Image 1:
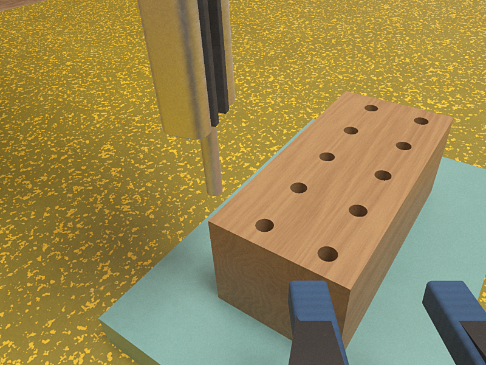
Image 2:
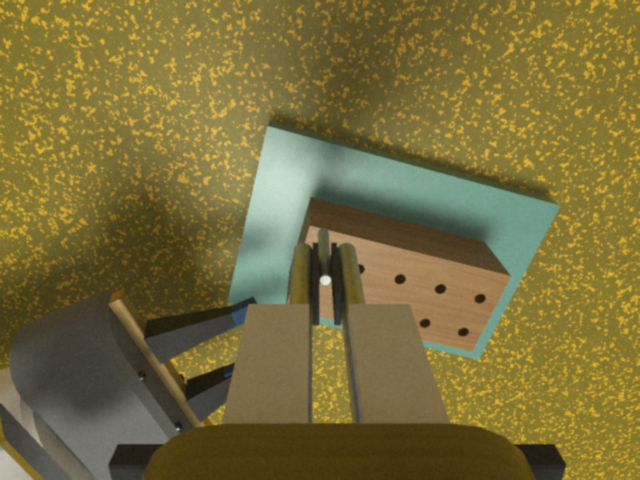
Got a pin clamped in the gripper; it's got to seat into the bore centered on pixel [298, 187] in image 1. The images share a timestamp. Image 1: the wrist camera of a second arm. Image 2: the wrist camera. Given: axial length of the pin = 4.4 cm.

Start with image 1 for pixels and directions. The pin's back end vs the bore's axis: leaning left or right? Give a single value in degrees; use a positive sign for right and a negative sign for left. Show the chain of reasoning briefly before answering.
Tip at (214, 192)
10 mm back along its center line: (211, 166)
If it were straight, that would be at (212, 166)
The difference has a component of 0.1 px left
At about 3.31 px/mm, that's 0.1 / 3.31 = 0.0 mm
Its back end leans asin(0.0 / 10) = 0° that way
Answer: 0
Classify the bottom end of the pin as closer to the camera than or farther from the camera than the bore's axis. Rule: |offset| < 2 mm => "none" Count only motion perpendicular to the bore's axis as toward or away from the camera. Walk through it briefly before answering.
Image 1: tip at (214, 192), bore at (298, 187)
Image 2: tip at (323, 232), bore at (359, 269)
Let g be the gap along the axis, d the offset away from image 1's camera, and s the offset to the right in image 1
s ≈ -27.5 mm
In image 1 it looks -2.7 mm out along the axis: 0.77 g + 0.63 d + 0.08 s = -2.7
In image 2 it looks -13.1 mm across the axis (right is positive): 0.99 d + 0.14 s = -13.1
Solving: g = 7.0 mm, d = -9.3 mm
Answer: closer
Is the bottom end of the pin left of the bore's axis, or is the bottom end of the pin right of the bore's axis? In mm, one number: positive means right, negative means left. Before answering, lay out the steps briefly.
Tip at (214, 192), bore at (298, 187)
Gap along the axis ≈ 7.0 mm
Pushed straight in, it lands at (216, 208)
Its miss has a component of 82.4 px left
Scale that way ≈ 3.0 px/mm
Offset = 82.4 / 3.0 = 27.5 mm
Answer: -27.5
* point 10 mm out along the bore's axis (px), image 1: (299, 164)
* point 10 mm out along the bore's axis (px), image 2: (360, 279)
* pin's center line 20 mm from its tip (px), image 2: (324, 252)
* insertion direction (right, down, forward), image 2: [0.00, -0.43, 0.91]
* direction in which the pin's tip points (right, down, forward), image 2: [0.00, -0.42, 0.91]
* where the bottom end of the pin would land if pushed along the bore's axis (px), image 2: (322, 226)
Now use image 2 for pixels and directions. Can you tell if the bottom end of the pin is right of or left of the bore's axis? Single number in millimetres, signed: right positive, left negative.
-14.8
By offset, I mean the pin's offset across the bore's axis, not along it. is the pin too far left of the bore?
yes
